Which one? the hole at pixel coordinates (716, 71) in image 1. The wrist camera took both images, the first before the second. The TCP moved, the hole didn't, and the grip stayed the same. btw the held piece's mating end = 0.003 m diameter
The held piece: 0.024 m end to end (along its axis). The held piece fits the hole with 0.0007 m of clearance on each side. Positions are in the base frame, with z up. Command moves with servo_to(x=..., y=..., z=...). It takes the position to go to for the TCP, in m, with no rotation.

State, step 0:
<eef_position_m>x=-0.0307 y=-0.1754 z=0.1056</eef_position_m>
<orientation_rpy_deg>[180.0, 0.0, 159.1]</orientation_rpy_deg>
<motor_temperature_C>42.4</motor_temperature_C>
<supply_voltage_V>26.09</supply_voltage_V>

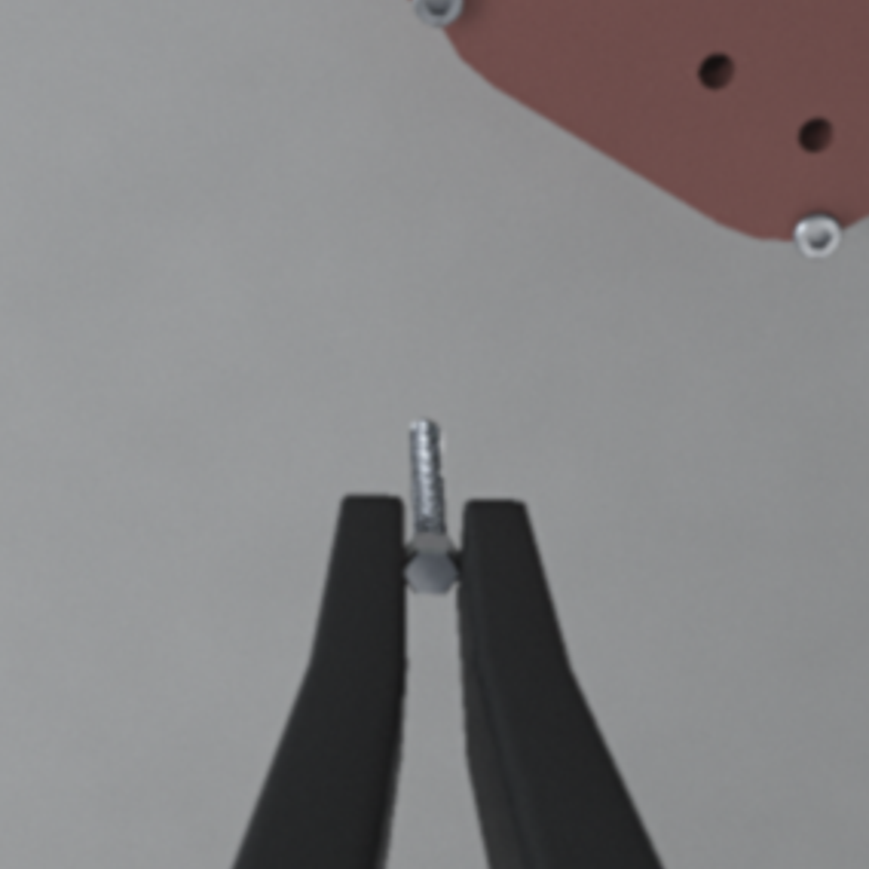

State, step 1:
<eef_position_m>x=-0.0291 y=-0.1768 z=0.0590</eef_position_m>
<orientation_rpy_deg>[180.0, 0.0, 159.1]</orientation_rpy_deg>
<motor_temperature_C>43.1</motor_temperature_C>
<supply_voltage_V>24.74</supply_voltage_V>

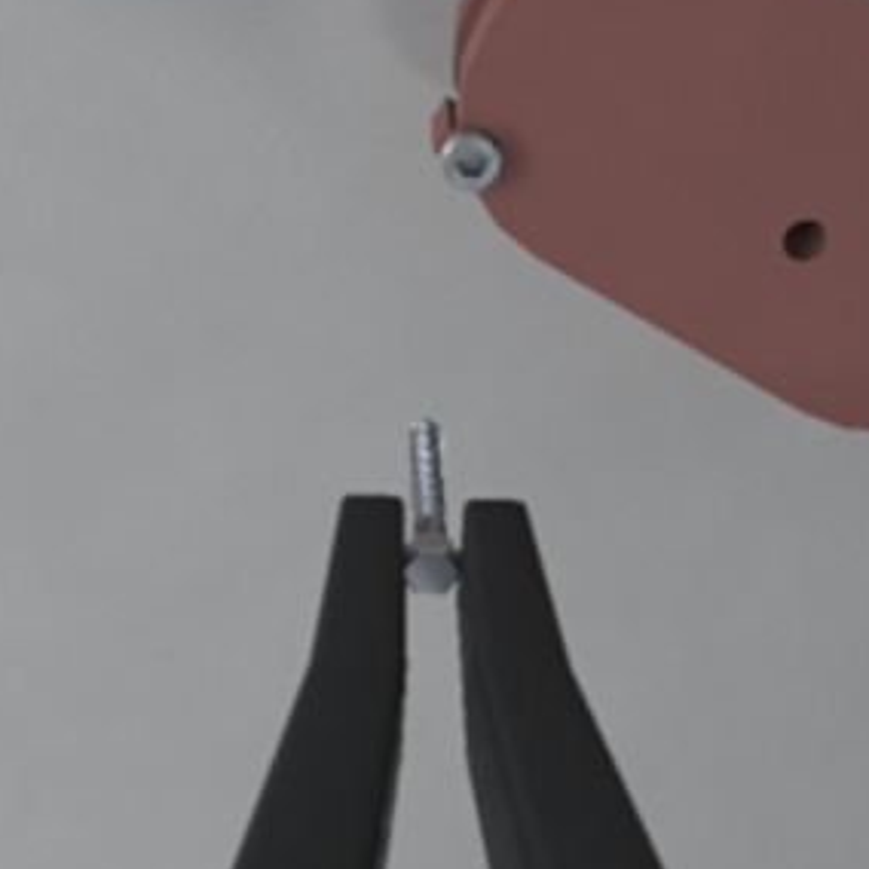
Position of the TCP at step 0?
x=-0.0307 y=-0.1754 z=0.1056
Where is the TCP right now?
x=-0.0291 y=-0.1768 z=0.0590
